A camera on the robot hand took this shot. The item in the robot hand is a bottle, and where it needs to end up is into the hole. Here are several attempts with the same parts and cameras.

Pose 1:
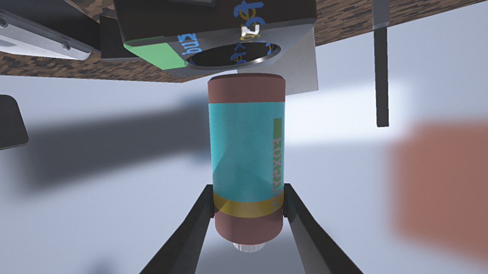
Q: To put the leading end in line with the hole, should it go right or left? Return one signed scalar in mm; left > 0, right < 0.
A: 6

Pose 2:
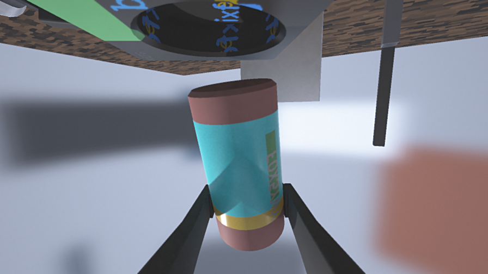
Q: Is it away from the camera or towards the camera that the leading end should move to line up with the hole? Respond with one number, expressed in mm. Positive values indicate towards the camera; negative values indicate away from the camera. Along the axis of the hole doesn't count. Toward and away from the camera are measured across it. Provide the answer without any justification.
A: 14
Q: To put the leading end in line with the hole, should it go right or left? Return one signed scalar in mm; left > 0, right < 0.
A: 7

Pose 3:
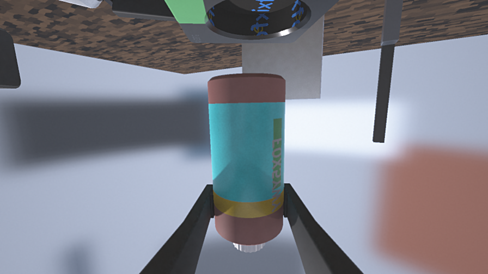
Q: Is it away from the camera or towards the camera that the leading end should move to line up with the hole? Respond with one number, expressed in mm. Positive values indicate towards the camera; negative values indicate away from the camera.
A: -3
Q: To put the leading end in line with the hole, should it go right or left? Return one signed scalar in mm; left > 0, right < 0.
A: -6

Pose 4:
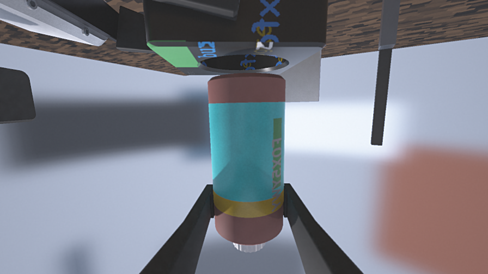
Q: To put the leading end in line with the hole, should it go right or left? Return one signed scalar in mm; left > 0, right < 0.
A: 2

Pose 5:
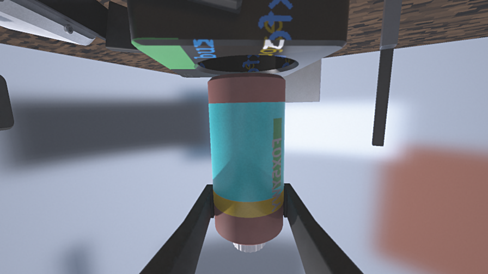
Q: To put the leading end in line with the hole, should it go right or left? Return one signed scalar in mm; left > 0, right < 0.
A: 0

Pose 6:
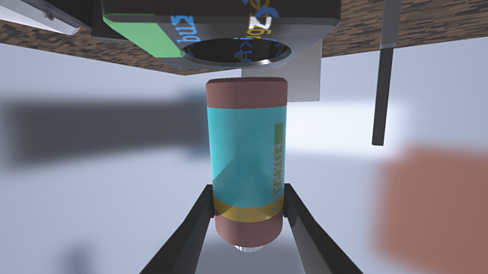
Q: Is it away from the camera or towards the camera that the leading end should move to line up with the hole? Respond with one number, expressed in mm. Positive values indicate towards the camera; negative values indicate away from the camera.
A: -1
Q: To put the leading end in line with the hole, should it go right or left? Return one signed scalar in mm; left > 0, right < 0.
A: 5

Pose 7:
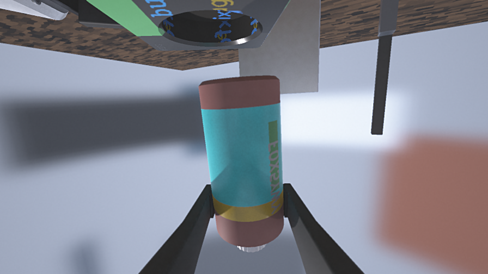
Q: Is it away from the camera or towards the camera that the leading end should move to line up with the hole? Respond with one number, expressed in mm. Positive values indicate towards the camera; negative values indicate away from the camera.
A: -11
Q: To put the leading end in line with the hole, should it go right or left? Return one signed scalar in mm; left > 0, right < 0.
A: 13
